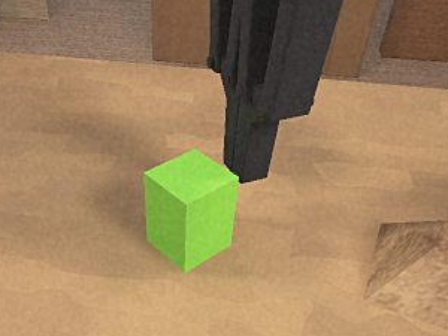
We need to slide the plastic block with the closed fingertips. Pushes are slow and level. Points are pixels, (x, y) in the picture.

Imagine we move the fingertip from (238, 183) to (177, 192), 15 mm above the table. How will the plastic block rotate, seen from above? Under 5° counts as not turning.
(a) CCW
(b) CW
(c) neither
a
